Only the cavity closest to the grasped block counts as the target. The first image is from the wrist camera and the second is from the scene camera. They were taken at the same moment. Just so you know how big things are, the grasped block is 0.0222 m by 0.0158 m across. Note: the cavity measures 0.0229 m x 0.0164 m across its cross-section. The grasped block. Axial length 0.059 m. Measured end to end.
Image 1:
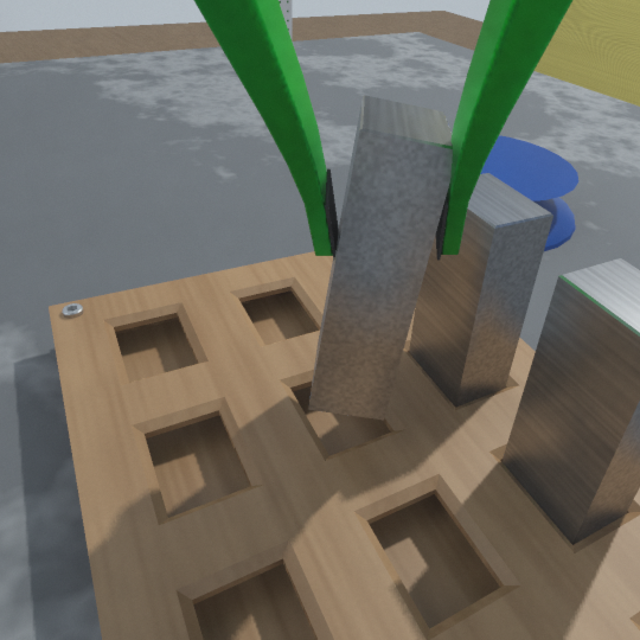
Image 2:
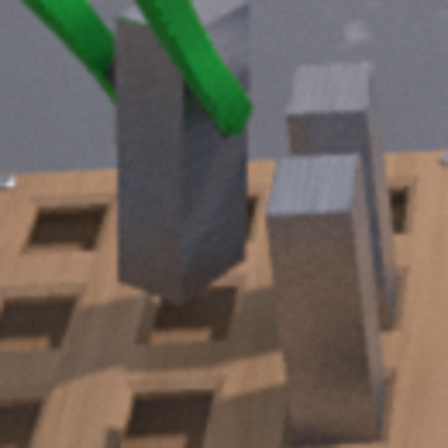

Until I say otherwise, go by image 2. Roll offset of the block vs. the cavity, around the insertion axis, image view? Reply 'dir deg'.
cw 29
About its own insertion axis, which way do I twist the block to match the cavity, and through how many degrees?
Counterclockwise, through 29 degrees.
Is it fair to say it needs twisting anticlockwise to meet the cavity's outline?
Yes
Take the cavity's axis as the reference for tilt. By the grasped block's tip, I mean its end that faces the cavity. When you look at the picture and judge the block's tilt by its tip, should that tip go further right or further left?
The tip should go further right.
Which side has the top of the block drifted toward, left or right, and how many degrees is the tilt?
Right, 7°
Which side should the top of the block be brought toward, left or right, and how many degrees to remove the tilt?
Left, 7°
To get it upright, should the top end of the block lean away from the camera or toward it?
away
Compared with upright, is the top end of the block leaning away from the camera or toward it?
toward
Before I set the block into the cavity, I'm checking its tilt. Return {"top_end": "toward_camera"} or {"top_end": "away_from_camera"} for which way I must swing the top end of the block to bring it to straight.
{"top_end": "away_from_camera"}
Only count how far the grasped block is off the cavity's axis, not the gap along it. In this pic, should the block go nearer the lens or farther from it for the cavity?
Farther
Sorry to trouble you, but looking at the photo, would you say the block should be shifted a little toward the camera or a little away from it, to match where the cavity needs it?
away
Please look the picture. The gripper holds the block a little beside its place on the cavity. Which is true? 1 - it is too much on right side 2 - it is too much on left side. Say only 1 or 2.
2
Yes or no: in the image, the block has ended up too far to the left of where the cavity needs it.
Yes
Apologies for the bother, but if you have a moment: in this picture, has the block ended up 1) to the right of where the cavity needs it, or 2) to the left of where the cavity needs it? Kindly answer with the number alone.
2
